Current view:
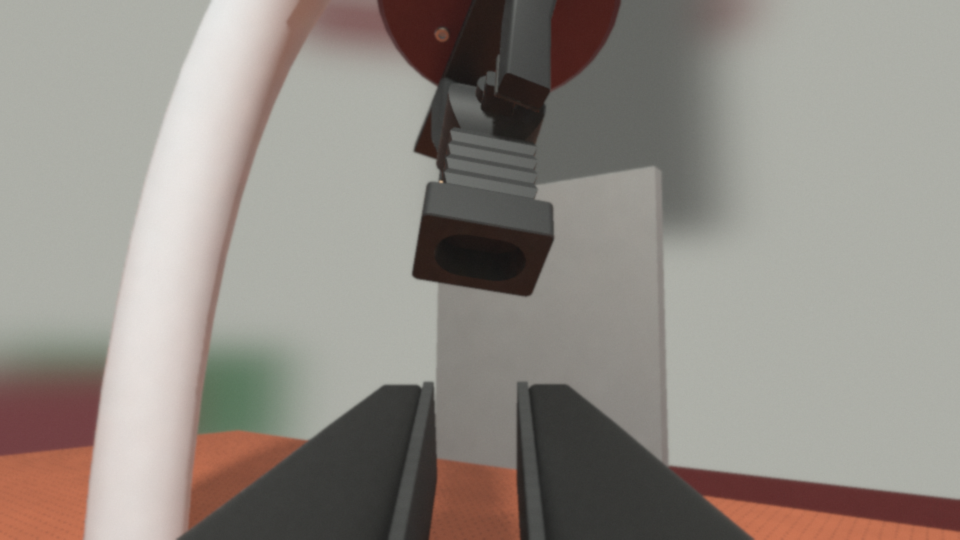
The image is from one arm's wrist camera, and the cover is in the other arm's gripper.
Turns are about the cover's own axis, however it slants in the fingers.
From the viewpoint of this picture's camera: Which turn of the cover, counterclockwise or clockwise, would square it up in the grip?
clockwise

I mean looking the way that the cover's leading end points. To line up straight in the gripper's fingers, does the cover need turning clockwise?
no

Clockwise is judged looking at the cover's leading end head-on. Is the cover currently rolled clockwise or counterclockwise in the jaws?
counterclockwise
